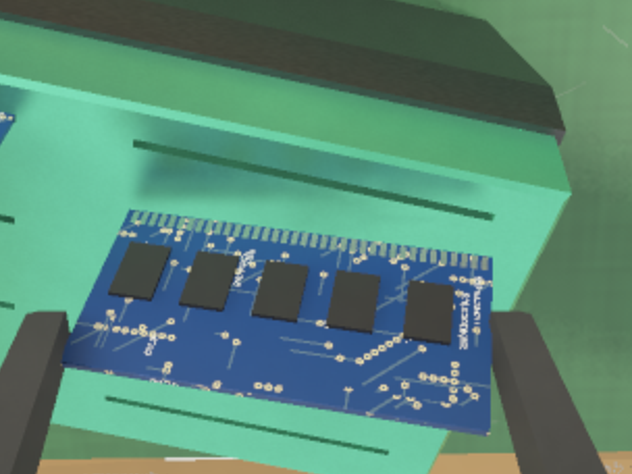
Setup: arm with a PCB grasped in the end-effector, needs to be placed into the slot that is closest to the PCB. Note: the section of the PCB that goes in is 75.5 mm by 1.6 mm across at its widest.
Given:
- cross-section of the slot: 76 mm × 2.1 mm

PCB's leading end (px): [305, 234]
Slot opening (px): [315, 180]
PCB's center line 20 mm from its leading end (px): [286, 309]
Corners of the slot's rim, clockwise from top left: [139, 140], [490, 213], [486, 220], [138, 148]
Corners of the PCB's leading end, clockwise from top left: [136, 209], [484, 255], [483, 260], [137, 214]
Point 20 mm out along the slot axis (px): [309, 245]
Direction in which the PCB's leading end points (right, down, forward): [0.20, -0.64, 0.74]
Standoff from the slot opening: 6.6 mm
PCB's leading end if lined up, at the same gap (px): [313, 200]
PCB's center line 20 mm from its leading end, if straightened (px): [298, 304]
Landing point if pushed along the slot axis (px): [307, 214]
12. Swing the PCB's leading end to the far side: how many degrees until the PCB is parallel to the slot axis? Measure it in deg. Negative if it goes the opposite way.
5.3
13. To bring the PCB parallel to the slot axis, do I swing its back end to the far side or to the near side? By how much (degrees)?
5.3 deg to the near side
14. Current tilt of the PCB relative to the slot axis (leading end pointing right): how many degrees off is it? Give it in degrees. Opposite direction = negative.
5.9
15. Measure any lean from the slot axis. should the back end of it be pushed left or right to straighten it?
right
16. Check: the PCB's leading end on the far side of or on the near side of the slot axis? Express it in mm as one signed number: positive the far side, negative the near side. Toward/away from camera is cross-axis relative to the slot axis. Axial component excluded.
9.0
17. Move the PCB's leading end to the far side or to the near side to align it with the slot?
Near side
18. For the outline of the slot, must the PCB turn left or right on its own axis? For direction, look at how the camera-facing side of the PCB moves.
Right
